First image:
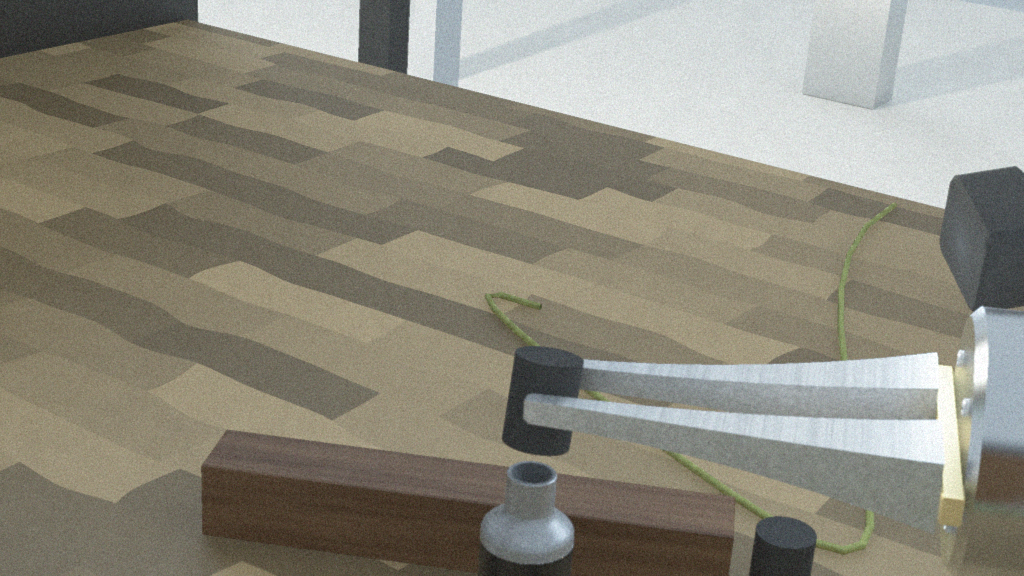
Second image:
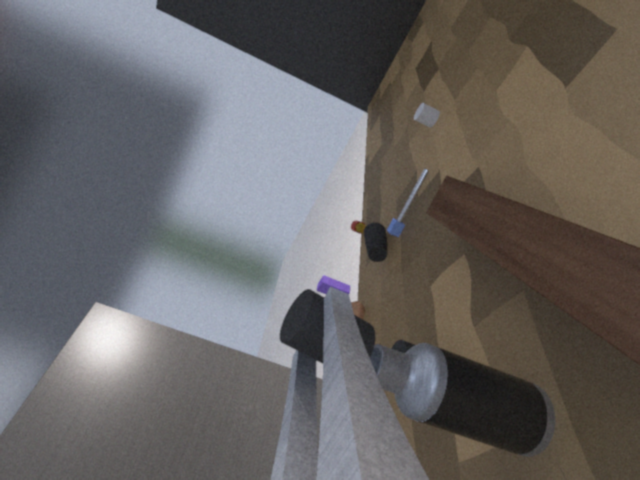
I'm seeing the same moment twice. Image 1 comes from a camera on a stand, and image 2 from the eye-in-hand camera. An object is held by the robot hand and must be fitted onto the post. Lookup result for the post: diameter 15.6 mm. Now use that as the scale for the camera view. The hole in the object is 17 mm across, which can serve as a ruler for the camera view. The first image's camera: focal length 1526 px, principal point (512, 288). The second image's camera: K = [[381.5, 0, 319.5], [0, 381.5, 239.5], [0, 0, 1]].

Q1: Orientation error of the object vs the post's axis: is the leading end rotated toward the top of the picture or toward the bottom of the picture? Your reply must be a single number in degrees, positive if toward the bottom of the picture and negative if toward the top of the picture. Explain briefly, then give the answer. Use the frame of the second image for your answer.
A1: Leading end at (357, 349)
20 mm back along its center line: (315, 325)
If it were straight, that would be at (310, 331)
The difference has a component of 7.2 px toward the top of the picture
At about 2.76 px/mm, that's 7.2 / 2.76 = 2.6 mm
Its tail end leans asin(2.6 / 20) = 7° that way, so its leading end points toward the bottom of the picture
Answer: 7

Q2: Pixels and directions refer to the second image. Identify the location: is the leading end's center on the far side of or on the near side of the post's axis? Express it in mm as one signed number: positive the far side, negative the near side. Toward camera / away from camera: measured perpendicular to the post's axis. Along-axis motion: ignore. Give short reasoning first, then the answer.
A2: The second image: leading end at (357, 349), post at (372, 363)
The first image: leading end at (535, 444), post at (532, 472)
Let g be the gap along the axis, d the offset away from the second image's camera, and s the offset downward in the second image
s ≈ -3.3 mm
In the second image it looks 6.6 mm out along the axis: 0.91 g + 0.41 d = 6.6
In the first image it looks 0.4 mm across the axis (right is positive): -0.92 d + 0.39 s = 0.4
Solving: g = 8.1 mm, d = -1.8 mm
Answer: -1.8

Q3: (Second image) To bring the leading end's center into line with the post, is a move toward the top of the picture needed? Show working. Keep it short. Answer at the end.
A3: Leading end at (357, 349), post at (372, 363)
Gap along the axis ≈ 8.1 mm
Pushed straight on, it lands at (376, 355)
Its miss has a component of 8.6 px toward the top of the picture
Scale that way ≈ 2.66 px/mm
Offset = 8.6 / 2.66 = 3.2 mm
Answer: No

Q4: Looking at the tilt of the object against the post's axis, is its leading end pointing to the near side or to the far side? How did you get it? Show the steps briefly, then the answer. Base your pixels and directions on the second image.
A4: Leading end at (357, 349)
20 mm back along its center line: (315, 325)
If it were straight, that would be at (310, 331)
The difference has a component of 1.9 px to the near side
At about 0.68 px/mm, that's 1.9 / 0.68 = 2.8 mm
Its tail end leans asin(2.8 / 20) = 8° that way, so its leading end points to the far side
Answer: Far side

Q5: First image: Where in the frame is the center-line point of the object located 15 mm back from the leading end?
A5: (542, 398)

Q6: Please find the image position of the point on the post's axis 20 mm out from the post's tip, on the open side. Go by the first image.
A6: (536, 415)

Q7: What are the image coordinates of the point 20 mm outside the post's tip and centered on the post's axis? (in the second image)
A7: (325, 346)

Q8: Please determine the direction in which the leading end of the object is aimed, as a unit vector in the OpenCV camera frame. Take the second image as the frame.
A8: [0.81, 0.51, 0.28]

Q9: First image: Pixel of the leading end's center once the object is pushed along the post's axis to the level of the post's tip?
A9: (533, 467)
